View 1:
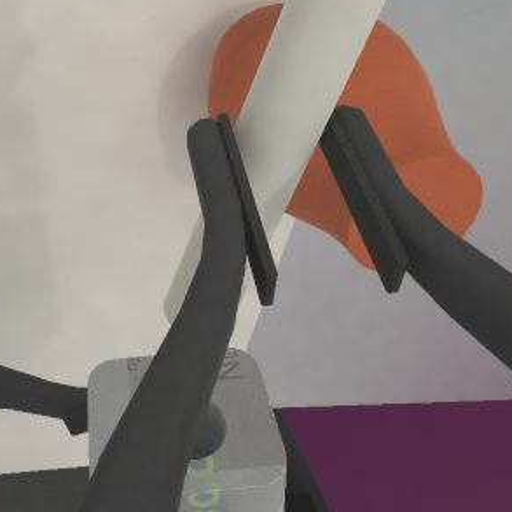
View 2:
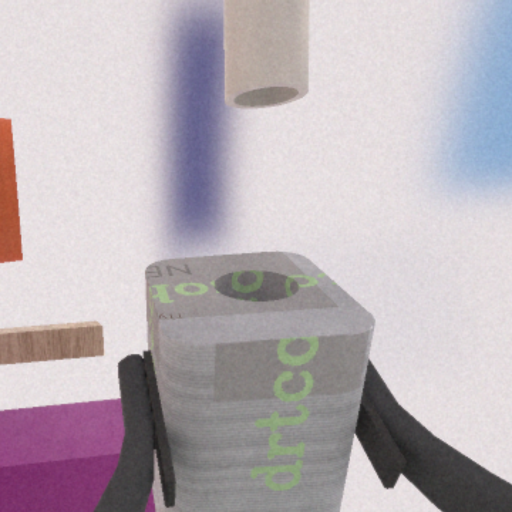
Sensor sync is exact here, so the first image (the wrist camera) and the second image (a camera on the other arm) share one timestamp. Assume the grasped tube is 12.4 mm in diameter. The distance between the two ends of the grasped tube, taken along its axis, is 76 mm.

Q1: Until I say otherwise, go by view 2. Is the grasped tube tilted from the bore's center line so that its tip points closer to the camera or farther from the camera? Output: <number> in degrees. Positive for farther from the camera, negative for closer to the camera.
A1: -19

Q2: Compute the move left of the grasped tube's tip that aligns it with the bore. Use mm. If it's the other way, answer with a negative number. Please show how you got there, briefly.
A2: Tip at [265, 97], bore at [255, 284]
Gap along the axis ≈ 30.6 mm
Pushed straight in, it lands at [253, 281]
Its miss has a component of 2.7 px left
Scale that way ≈ 5.76 px/mm
Offset = 2.7 / 5.76 = 0.5 mm
Final answer: -0.5

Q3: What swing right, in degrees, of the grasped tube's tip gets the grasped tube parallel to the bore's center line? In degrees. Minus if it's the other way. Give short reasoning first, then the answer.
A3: Tip at [265, 97]
10 mm back along its center line: [265, 28]
If it were straight, that would be at [270, 22]
The difference has a component of 4.5 px left
At about 7.01 px/mm, that's 4.5 / 7.01 = 0.6 mm
Its back end leans asin(0.6 / 10) = 3° that way, so its tip points right
Final answer: -3

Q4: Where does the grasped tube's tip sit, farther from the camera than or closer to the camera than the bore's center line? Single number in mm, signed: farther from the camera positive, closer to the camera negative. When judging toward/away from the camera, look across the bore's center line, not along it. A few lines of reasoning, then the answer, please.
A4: View 2: tip at [265, 97], bore at [255, 284]
View 1: tip at [195, 314], bore at [189, 425]
Let g be the gap along the axis, d the offset away from view 2's camera, and s the offset to the right in view 2
s ≈ -0.5 mm
In view 2 it looks 29.1 mm out along the axis: 0.93 g + 0.37 d = 29.1
In view 1 it looks 1.9 mm across the axis (right is positive): 0.98 d - 0.17 s = 1.9
Solving: g = 30.6 mm, d = 1.9 mm
Final answer: 1.9
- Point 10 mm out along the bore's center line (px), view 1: [188, 392]
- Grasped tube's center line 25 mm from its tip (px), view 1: [242, 208]
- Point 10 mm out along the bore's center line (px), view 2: [259, 230]
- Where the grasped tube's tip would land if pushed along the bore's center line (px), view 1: [199, 425]
